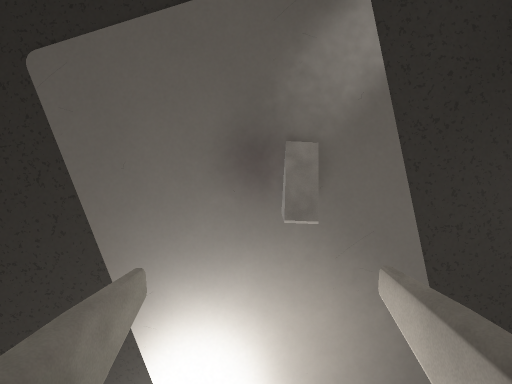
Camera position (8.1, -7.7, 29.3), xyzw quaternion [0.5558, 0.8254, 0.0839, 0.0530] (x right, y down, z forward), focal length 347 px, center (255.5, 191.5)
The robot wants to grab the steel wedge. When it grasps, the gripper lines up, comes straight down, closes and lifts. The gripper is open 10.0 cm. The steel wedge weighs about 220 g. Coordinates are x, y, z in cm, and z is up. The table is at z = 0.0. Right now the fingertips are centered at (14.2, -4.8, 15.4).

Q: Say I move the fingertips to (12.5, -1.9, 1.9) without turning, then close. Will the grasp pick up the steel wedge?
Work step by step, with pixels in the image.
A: Open fingertips: (238, 202) and (361, 201)
Their height above the table: 1.9 cm
Way in: clear.
The fingers overlap it by 0.8 cm from their tips.
Width at the pads: 2.6 cm
Once gripped, the pads press on it head-on.
Weight: about 220 g
Center of mass: (300, 190), 0.8 cm horizontally from the middle of where it's gripped
The pads can hold that.
Answer: Yes.

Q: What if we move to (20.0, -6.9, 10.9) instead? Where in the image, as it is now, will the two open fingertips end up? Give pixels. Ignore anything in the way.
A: (104, 321) and (275, 319)

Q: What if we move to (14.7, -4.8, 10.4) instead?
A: (170, 250) and (344, 248)

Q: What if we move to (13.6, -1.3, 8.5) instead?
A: (235, 244) and (394, 242)

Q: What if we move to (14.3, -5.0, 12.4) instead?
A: (160, 257) and (354, 255)

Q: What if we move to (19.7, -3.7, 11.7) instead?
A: (154, 342) and (330, 340)

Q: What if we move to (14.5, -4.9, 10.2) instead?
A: (171, 245) and (344, 243)

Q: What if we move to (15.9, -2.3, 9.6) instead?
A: (206, 277) and (370, 276)

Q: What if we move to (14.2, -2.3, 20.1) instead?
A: (176, 382) and (505, 378)
